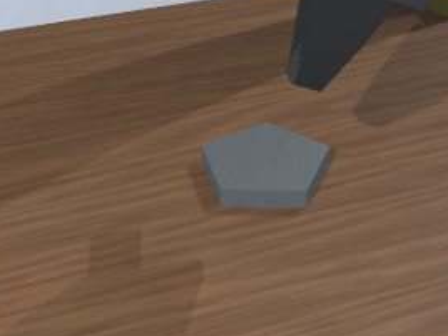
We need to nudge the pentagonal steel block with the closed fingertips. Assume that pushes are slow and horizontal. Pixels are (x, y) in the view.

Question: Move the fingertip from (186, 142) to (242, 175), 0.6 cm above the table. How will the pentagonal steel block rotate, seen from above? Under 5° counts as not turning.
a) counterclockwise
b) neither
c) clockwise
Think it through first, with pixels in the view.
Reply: In the view, it goes mostly right.
The center of mass is at (265, 165).
The push's line passes below the center of mass.
Pushing right, below the center of mass, turns it counterclockwise.
Answer: a
